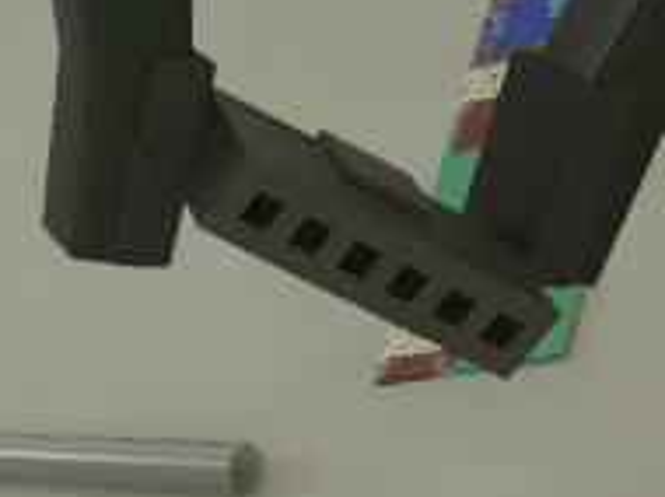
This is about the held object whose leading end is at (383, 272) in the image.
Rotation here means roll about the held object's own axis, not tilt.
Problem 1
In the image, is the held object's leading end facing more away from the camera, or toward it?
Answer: Toward
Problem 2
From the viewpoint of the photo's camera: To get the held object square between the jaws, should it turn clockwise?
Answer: No
